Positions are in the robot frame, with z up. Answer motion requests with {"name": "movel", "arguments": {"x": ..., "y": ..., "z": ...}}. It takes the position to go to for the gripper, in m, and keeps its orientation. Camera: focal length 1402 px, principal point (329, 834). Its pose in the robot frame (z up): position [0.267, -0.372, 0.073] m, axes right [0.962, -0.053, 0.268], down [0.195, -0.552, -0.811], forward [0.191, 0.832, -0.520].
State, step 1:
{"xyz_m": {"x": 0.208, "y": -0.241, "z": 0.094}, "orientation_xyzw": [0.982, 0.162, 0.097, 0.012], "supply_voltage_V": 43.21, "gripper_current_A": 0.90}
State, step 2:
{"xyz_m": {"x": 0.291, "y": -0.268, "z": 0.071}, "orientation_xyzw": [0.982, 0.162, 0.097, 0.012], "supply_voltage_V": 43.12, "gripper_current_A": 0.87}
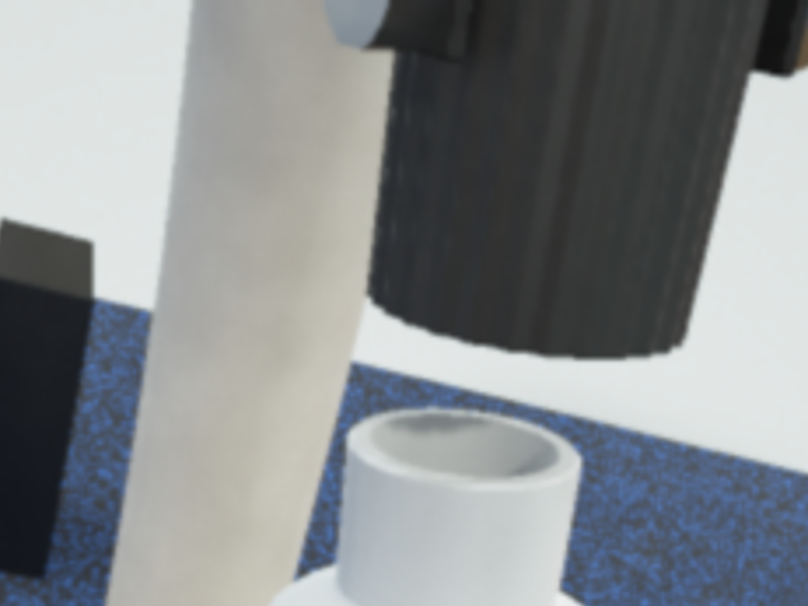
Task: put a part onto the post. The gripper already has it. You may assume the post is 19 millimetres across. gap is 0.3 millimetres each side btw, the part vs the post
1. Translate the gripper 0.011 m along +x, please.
{"name": "movel", "arguments": {"x": 0.302, "y": -0.268, "z": 0.071}}
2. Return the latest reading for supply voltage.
43.12 V
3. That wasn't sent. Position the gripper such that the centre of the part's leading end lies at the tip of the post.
{"name": "movel", "arguments": {"x": 0.291, "y": -0.262, "z": 0.059}}
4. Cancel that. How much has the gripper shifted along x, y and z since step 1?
{"x": 0.083, "y": -0.027, "z": -0.023}
